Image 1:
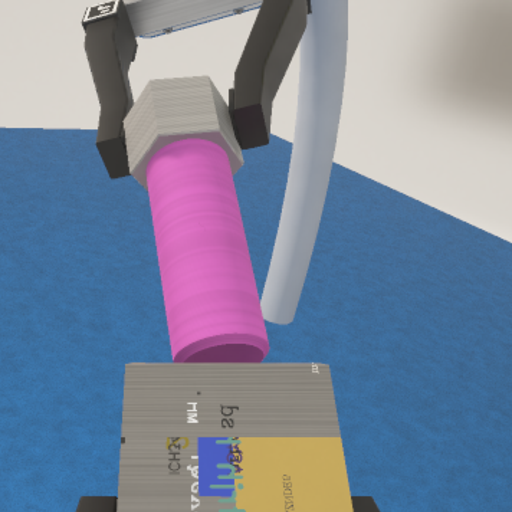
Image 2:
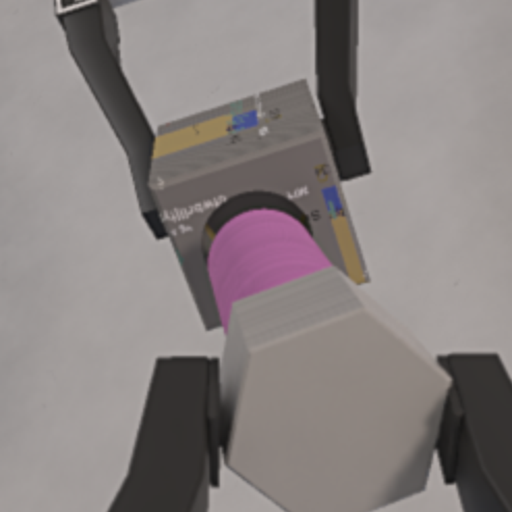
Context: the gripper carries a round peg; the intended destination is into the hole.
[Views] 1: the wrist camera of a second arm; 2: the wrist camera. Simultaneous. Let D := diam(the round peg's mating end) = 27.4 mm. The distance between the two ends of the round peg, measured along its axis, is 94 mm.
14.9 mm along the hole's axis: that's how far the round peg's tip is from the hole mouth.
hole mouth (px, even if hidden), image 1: (227, 412)
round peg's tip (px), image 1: (222, 362)
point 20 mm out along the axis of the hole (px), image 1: (224, 352)
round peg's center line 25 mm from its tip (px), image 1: (208, 287)
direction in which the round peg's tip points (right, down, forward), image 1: [0.14, 0.90, -0.42]
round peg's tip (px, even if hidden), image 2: (261, 260)
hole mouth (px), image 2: (257, 242)
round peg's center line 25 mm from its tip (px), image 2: (275, 290)
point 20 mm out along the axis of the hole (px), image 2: (261, 278)
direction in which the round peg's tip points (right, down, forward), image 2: [-0.12, -0.17, 0.98]
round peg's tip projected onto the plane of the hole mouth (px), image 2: (258, 235)
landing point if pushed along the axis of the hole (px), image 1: (224, 408)

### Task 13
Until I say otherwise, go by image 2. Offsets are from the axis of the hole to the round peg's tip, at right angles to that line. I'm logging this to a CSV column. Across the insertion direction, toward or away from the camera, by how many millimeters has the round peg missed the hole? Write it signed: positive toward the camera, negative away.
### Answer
2.2

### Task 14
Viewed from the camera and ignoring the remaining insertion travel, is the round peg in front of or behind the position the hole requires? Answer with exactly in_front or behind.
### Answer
in_front

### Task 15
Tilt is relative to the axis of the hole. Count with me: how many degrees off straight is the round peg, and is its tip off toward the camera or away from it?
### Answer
11 degrees, away from the camera.

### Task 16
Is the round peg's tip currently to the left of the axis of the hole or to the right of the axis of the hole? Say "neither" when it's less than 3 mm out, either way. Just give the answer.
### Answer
neither

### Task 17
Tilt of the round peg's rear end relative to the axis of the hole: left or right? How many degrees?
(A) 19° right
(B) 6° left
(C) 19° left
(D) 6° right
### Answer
D

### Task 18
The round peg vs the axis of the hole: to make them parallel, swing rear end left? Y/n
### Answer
yes

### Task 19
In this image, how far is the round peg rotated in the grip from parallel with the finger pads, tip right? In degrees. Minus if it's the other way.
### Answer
-7
